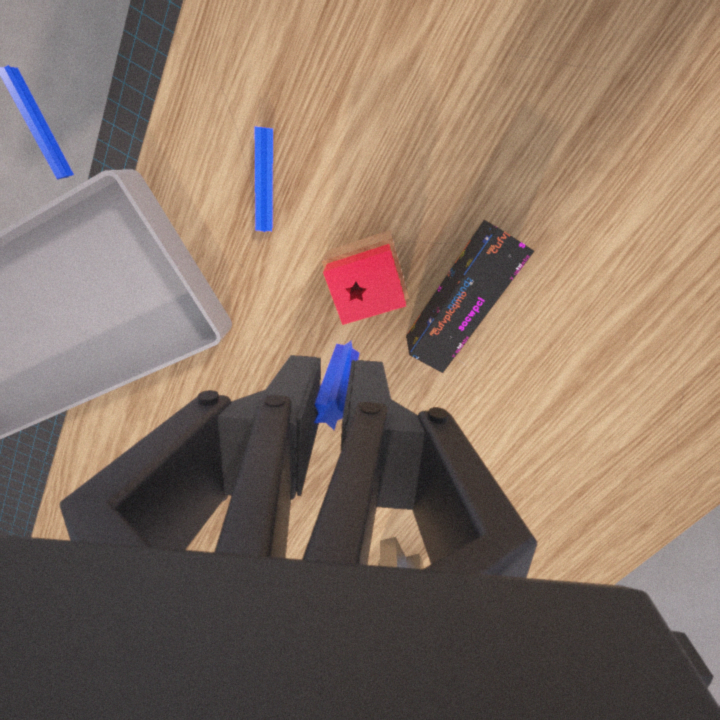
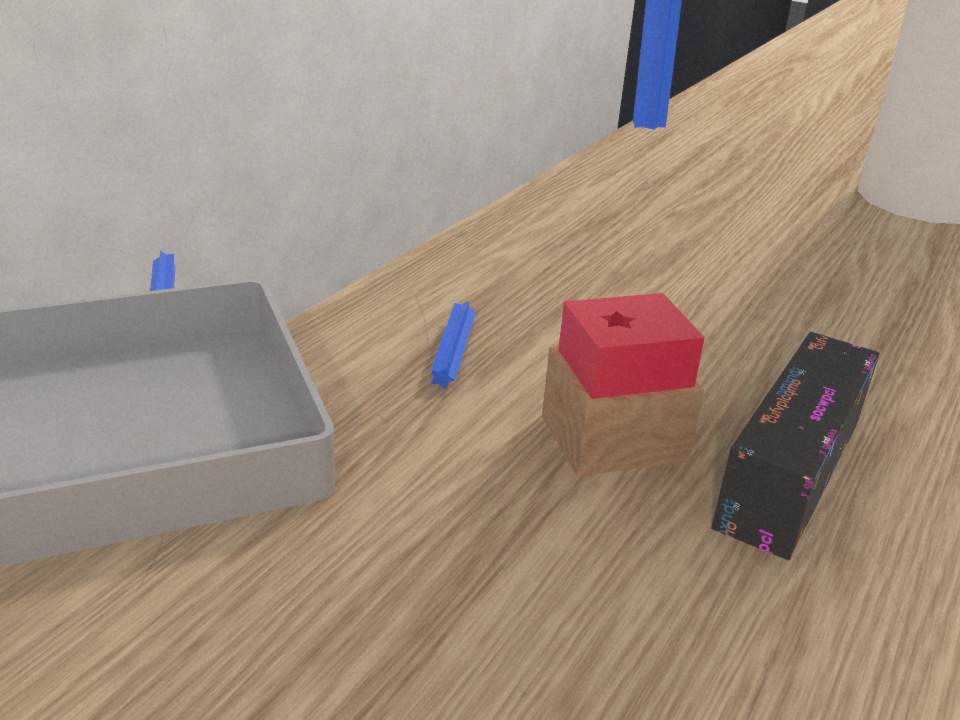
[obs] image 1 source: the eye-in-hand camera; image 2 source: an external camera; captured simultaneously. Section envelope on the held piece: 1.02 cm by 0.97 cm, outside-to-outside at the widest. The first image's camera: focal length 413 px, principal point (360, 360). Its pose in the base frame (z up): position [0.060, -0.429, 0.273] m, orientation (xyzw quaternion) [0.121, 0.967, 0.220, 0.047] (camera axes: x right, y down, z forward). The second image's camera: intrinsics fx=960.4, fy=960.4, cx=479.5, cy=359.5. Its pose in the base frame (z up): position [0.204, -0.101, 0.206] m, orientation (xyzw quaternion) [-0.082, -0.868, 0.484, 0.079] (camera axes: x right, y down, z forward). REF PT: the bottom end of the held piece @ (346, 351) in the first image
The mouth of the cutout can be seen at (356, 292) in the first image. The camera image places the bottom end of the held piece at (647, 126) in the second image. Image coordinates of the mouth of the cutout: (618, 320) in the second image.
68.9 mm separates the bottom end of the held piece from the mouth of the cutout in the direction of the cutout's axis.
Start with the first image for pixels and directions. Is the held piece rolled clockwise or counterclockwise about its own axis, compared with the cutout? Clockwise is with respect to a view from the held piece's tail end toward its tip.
clockwise

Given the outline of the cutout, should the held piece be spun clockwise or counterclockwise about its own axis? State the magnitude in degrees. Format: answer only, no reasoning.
counterclockwise, 21°

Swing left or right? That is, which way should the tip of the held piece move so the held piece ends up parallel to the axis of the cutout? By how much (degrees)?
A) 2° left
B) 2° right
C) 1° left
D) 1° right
A

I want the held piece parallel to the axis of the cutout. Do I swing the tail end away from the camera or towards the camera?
away

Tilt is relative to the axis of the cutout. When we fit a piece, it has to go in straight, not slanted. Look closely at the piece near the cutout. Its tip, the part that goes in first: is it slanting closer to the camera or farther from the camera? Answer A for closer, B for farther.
B

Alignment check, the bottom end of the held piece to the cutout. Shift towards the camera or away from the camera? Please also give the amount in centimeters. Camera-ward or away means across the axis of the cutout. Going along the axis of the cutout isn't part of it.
towards, 0.48 cm

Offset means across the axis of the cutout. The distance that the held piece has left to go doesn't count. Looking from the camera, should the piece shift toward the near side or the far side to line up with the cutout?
Near side
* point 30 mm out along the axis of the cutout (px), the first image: (353, 309)
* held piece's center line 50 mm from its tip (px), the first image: (332, 403)
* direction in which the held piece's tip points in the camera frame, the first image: [0.05, -0.33, 0.94]
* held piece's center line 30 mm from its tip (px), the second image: (660, 20)
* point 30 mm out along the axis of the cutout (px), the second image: (630, 239)
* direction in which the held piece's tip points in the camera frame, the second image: [-0.05, 0.91, 0.42]
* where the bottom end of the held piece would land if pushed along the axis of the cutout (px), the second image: (617, 326)
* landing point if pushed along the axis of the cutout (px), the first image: (354, 300)
